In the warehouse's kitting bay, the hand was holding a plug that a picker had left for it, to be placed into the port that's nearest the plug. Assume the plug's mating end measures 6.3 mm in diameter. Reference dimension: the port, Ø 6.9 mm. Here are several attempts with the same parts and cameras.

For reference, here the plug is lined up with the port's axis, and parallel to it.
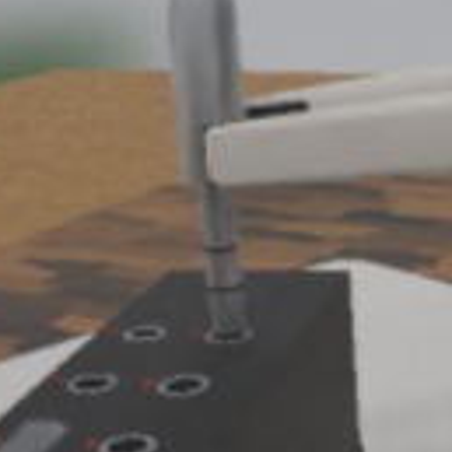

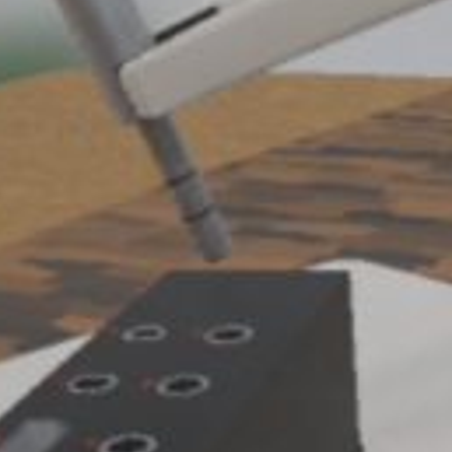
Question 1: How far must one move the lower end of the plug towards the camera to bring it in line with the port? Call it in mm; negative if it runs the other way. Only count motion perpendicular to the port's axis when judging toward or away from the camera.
-1.2

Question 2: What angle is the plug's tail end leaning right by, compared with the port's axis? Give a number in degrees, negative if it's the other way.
-20

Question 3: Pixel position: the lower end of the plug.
[219, 256]

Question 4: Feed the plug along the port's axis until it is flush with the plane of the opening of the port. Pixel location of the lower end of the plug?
[227, 337]

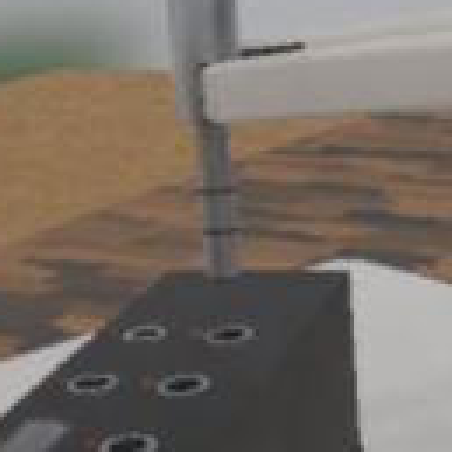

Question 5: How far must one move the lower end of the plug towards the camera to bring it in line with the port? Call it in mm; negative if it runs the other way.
0.2

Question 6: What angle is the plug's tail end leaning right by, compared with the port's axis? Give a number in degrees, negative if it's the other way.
0

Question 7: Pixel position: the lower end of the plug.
[223, 278]

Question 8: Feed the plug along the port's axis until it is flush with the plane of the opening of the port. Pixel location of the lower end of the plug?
[228, 334]

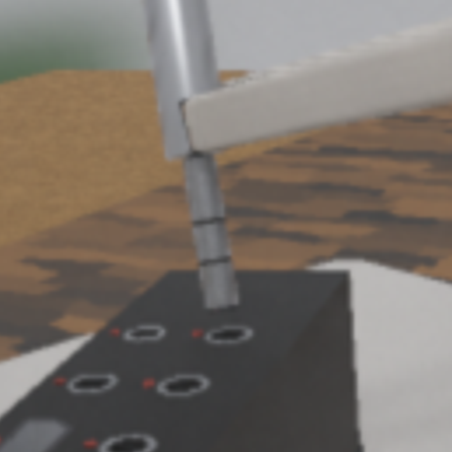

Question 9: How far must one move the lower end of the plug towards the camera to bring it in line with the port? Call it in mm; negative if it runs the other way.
3.8

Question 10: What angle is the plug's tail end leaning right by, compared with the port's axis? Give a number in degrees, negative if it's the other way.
-4

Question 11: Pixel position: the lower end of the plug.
[223, 311]

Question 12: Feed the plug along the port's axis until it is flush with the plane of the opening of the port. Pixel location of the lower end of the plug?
[224, 329]

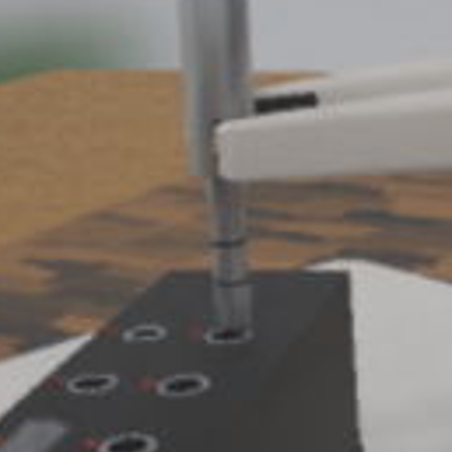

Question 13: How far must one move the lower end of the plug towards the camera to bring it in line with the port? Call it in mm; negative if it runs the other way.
-1.6

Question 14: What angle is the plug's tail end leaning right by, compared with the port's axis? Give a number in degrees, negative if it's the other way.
1

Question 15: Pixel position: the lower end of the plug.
[235, 327]

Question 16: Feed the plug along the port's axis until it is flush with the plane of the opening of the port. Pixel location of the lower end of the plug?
[236, 337]

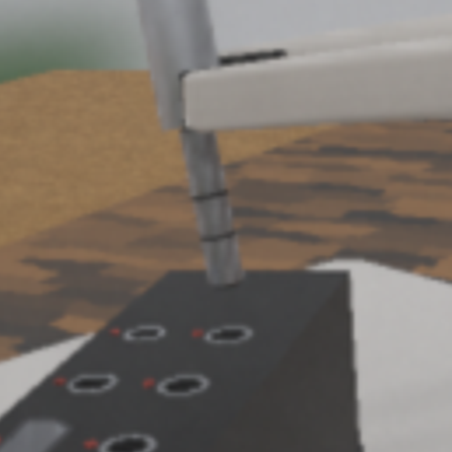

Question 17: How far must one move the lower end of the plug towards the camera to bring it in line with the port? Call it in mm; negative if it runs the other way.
-4.4

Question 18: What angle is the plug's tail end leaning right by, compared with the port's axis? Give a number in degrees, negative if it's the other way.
-6

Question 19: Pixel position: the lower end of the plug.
[227, 286]

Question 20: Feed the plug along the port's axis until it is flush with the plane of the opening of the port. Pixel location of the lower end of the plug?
[233, 342]

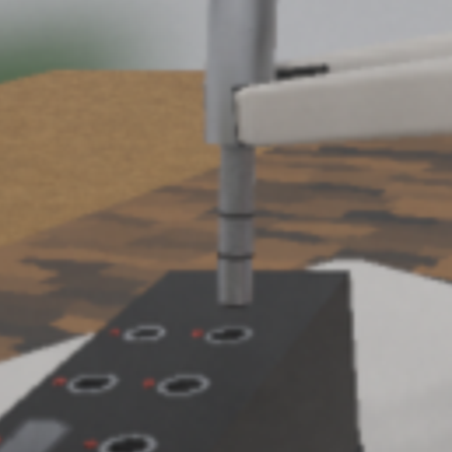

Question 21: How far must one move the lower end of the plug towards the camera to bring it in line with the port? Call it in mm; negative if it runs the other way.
-2.9

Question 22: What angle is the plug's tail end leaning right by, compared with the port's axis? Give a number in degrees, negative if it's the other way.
6

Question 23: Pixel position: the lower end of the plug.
[234, 305]

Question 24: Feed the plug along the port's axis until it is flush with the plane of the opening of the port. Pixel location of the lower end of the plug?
[237, 339]
